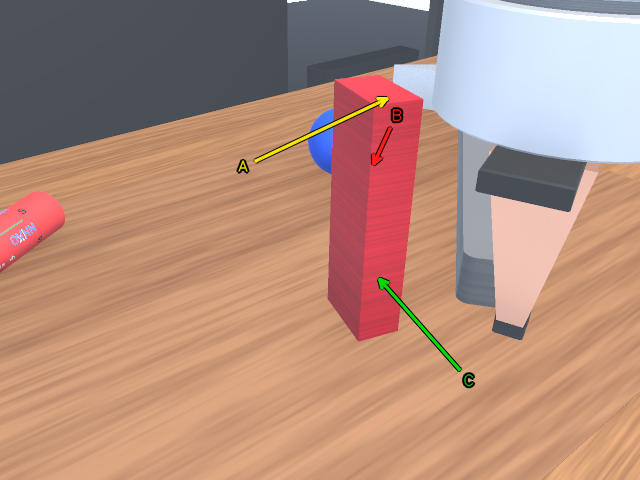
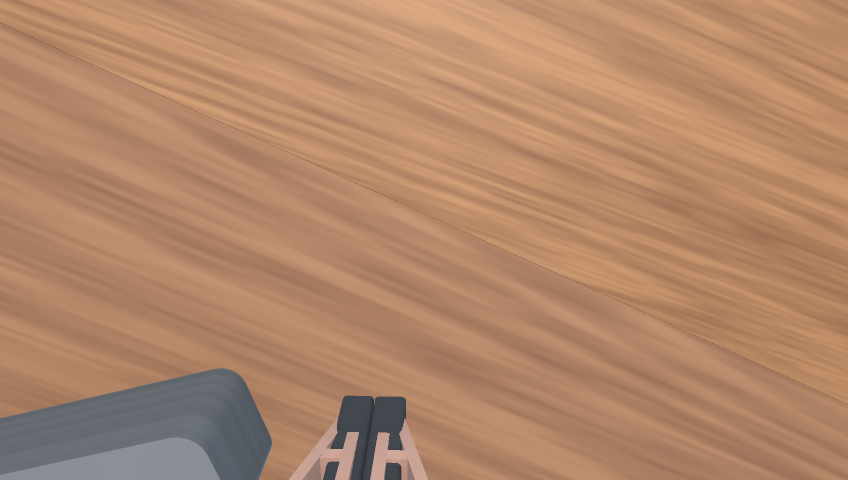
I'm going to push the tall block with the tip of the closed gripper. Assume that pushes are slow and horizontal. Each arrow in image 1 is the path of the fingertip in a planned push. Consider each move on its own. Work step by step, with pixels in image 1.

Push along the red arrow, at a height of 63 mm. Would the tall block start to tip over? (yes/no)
Center of mass: [368, 214]
Path: [390, 128] to [373, 163]
The push is 63 mm up, and the edge of the base is 16 mm past the center of mass.
Tipping takes table friction over about 0.3, and most tables have more.
Answer: yes

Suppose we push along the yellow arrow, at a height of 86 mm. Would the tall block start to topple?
Center of mass: [368, 214]
Path: [255, 161] to [386, 98]
The push is 86 mm up, and the edge of the base is 10 mm past the center of mass.
Tipping takes table friction over about 0.1, and most tables have more.
Answer: Yes.
